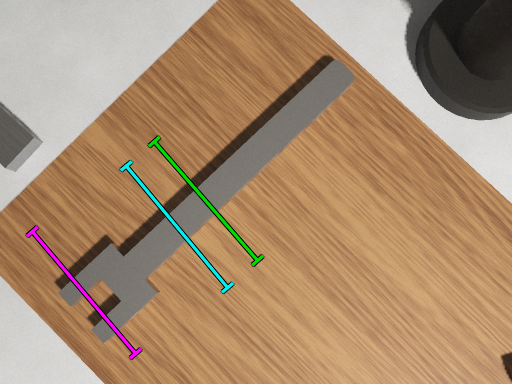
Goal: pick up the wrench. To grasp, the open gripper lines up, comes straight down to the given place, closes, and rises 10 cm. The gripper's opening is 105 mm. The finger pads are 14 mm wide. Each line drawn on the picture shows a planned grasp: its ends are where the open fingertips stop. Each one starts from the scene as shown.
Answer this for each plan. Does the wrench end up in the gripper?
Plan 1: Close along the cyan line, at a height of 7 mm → Yes.
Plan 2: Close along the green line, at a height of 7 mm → Yes.
